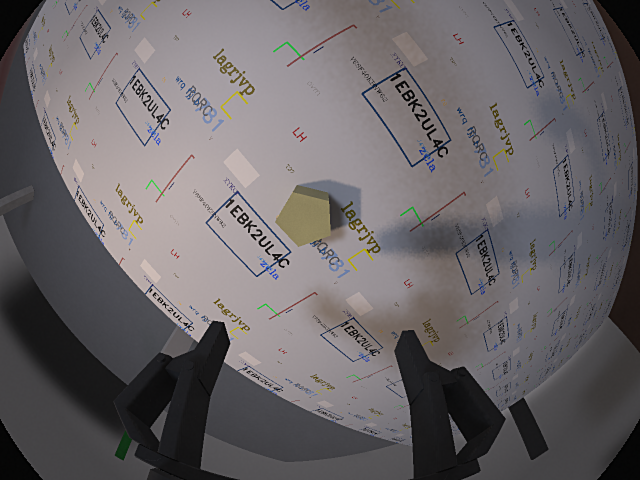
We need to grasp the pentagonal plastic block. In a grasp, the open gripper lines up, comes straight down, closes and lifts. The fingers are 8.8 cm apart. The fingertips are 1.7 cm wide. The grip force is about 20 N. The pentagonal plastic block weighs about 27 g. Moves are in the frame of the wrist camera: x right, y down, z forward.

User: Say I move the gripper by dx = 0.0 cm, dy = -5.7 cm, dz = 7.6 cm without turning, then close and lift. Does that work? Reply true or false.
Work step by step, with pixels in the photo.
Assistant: Open fingertips: (261, 228) and (370, 233)
Their height above the table: 0.9 cm
Way in: clear.
The fingers overlap it by 1.8 cm from their tips.
Width at the pads: 3.4 cm
Once gripped, the pads press on it about 20° from head-on.
Weight: about 27 g
Center of mass: (306, 214), 1.4 cm horizontally from the middle of where it's gripped
The pads can hold that.
Answer: true
